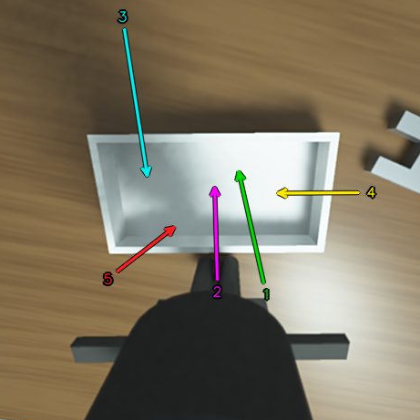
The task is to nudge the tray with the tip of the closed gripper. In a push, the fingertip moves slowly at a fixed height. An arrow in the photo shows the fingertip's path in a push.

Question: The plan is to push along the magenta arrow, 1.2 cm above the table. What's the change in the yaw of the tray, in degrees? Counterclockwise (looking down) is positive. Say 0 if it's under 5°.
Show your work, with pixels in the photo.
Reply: The push goes from [217, 279] to [214, 187].
In the photo, it goes mostly up.
The center of mass is at [216, 192].
The push's line passes through the center of mass.
Pushing up, through the center of mass, slides it with almost no turn.
Answer: 0
